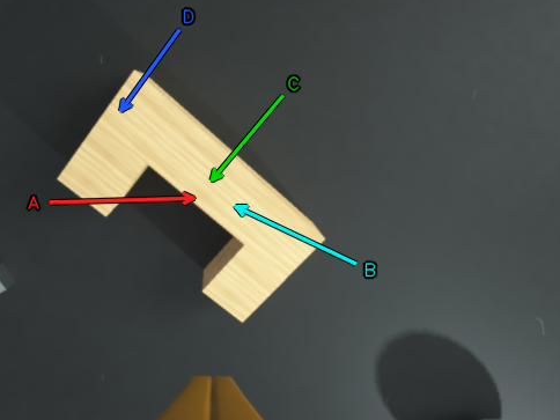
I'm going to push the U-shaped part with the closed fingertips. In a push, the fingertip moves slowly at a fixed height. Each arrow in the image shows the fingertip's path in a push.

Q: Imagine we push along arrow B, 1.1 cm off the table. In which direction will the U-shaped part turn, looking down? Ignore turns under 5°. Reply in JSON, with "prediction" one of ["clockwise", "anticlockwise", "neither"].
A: {"prediction": "neither"}

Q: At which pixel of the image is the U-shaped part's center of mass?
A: (202, 194)

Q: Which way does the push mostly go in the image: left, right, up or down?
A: left

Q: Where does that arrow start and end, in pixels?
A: From (355, 263) to (236, 206)
